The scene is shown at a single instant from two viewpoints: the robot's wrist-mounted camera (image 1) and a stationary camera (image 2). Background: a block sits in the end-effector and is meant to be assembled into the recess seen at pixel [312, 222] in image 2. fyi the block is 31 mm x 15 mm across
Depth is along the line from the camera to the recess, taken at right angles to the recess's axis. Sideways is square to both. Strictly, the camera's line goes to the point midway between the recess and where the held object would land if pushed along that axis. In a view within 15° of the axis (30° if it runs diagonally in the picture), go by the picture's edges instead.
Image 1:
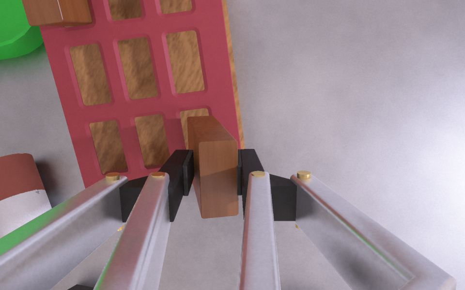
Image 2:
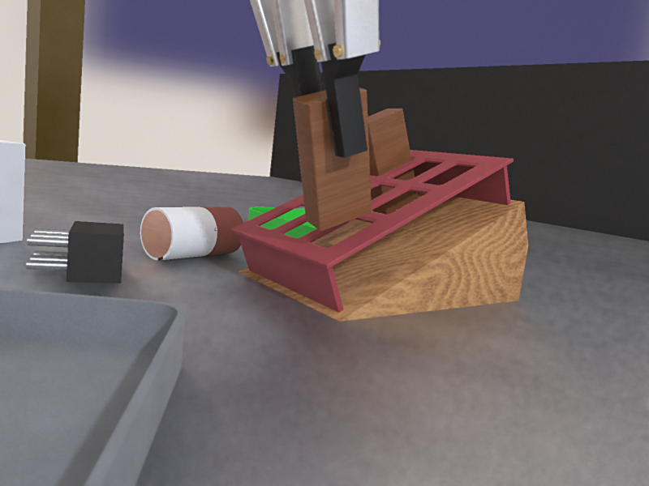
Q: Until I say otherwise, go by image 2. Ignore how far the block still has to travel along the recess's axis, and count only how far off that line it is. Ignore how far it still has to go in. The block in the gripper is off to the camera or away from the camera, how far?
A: To the camera, 24.9 mm.
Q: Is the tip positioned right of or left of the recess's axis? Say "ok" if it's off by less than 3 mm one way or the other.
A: Right
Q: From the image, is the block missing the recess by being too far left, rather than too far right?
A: No
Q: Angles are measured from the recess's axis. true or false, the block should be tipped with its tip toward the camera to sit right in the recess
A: true
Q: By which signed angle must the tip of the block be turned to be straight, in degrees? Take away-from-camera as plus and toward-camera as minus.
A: -7°
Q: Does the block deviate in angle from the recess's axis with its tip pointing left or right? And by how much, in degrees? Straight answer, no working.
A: Left, 8°
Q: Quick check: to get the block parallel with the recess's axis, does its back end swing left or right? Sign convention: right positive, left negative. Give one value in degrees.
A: -8
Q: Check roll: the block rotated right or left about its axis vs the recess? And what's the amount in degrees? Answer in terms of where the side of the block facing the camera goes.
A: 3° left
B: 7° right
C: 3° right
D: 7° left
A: D
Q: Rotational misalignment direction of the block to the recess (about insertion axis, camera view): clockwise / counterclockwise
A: clockwise
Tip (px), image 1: (201, 143)
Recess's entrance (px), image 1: (152, 143)
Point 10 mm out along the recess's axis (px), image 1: (149, 148)
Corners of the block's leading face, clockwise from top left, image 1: (186, 116), (214, 115), (216, 169), (189, 171)
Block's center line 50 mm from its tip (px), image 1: (214, 170)
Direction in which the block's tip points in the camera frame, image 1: [-0.19, -0.23, 0.95]
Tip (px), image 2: (338, 216)
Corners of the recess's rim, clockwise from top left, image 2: (281, 231), (325, 208), (343, 213), (297, 237)
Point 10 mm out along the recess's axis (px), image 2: (307, 205)
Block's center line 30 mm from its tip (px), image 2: (334, 160)
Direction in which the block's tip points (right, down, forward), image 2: [0.08, 0.86, 0.50]
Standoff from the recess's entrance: 9.1 mm
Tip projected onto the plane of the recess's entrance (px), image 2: (342, 232)
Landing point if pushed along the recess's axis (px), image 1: (202, 138)
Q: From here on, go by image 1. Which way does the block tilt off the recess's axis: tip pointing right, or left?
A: Left
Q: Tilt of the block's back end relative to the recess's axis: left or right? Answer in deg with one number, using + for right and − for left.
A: 7
